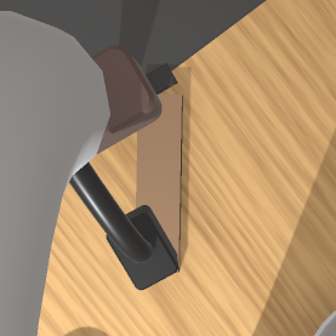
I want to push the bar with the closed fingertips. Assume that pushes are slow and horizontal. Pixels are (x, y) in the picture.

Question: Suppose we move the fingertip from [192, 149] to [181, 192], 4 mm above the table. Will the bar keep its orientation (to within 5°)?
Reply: Yes.
